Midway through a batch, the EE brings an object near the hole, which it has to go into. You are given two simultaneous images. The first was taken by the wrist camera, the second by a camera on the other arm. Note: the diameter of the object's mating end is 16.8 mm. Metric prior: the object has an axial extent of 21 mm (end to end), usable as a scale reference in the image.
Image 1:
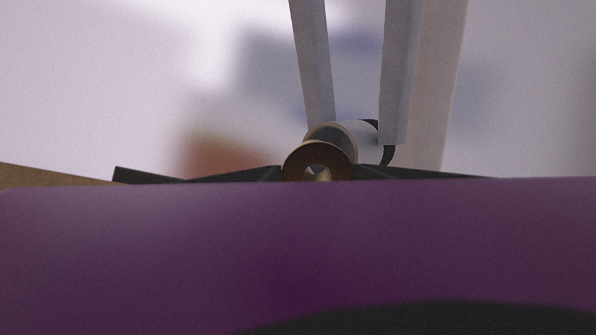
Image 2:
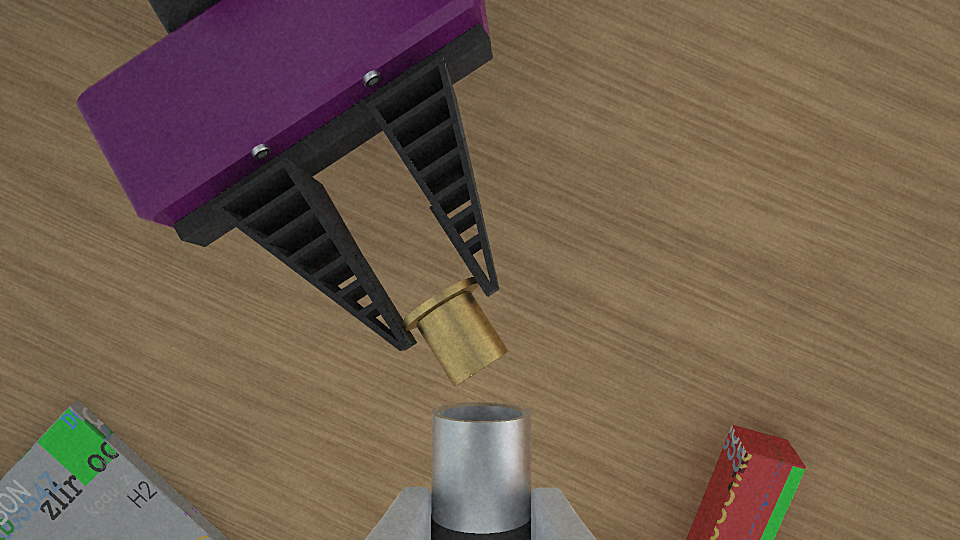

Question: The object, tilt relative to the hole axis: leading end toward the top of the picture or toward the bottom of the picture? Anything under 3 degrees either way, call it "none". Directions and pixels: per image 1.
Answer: up

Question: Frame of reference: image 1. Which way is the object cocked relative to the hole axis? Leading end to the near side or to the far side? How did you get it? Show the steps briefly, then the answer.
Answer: Leading end at (314, 162)
20 mm back along its center line: (317, 177)
If it were straight, that would be at (282, 169)
The difference has a component of 26.3 px to the near side
At about 2.61 px/mm, that's 26.3 / 2.61 = 10.1 mm
Its rear end leans asin(10.1 / 20) = 30° that way, so its leading end points to the far side
Answer: far side
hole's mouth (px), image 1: (328, 154)
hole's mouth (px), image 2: (481, 411)
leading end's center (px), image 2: (481, 369)
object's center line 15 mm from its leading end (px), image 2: (450, 320)
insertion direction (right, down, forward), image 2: [0.00, 1.00, -0.03]
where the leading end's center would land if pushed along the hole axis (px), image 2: (481, 410)
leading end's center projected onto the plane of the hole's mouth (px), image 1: (328, 159)
